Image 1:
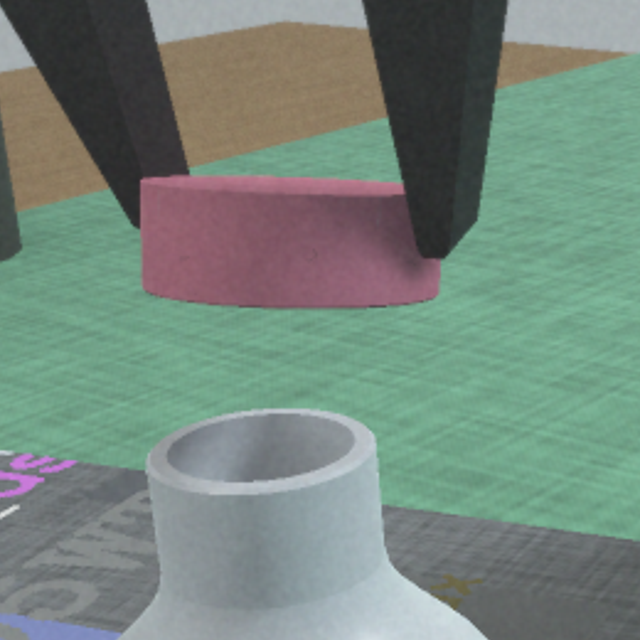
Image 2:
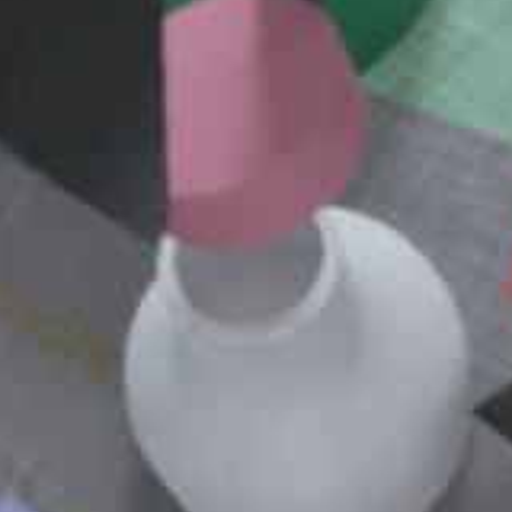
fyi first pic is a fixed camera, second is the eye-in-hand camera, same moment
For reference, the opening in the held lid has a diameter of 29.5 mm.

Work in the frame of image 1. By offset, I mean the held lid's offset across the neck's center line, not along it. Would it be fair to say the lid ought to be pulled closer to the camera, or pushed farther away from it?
pushed
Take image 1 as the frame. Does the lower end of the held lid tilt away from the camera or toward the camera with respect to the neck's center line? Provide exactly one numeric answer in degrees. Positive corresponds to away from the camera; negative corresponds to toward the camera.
-9.4
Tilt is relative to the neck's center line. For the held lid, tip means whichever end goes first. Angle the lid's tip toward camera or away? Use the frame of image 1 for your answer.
away
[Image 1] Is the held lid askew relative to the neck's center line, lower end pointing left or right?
Left
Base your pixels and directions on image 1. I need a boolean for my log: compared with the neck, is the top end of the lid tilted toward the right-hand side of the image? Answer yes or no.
yes
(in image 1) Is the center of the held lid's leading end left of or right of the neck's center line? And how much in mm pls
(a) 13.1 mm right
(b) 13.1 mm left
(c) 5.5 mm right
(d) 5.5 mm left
c
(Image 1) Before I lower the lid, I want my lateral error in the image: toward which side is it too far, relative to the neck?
The right.
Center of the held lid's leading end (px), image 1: (293, 291)
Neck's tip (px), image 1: (261, 446)
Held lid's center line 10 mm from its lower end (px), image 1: (293, 204)
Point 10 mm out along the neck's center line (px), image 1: (253, 368)
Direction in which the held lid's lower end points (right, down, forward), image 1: [-0.04, 0.98, 0.21]
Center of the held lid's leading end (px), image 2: (248, 144)
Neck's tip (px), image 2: (247, 254)
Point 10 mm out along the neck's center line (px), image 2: (233, 220)
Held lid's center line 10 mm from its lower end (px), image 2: (221, 97)
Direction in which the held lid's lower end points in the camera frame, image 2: [0.38, 0.60, 0.70]
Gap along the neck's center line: 20.3 mm
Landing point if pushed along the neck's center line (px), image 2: (274, 218)
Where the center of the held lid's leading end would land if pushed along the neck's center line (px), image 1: (309, 454)
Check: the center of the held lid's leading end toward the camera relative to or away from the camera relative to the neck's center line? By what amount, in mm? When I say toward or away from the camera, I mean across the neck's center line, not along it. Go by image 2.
Away, 4.0 mm
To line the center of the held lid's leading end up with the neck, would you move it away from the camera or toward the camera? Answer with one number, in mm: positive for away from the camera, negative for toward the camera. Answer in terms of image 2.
-4.0
